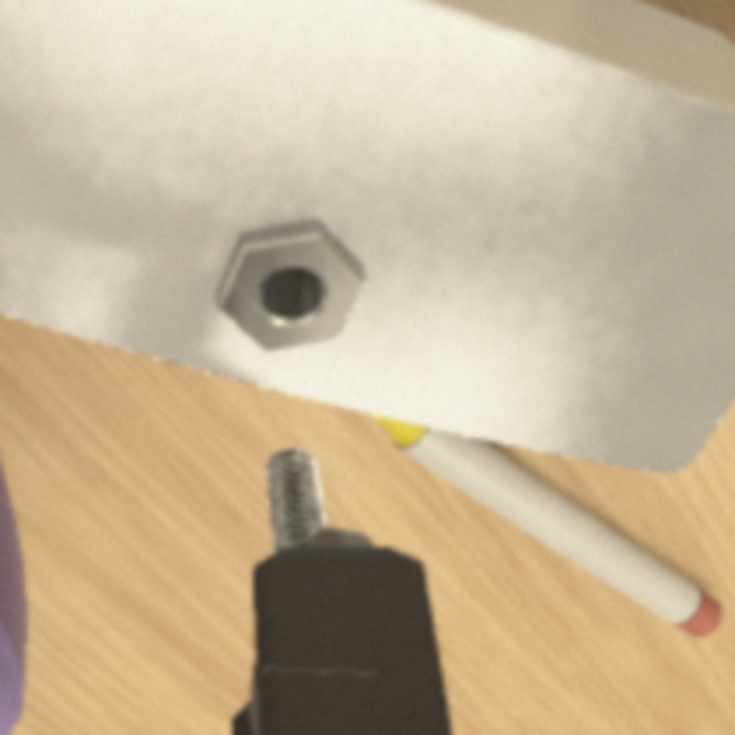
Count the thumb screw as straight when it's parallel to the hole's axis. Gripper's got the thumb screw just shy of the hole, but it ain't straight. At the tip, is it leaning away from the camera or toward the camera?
Away

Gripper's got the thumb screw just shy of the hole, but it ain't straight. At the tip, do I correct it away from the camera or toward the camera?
Toward

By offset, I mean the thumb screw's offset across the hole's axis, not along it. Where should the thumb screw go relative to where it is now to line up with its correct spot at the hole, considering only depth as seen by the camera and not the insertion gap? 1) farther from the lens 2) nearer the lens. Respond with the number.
2

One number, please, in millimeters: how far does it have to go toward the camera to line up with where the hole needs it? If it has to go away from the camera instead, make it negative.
+16.3 mm

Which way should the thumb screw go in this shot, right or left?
It should go right.
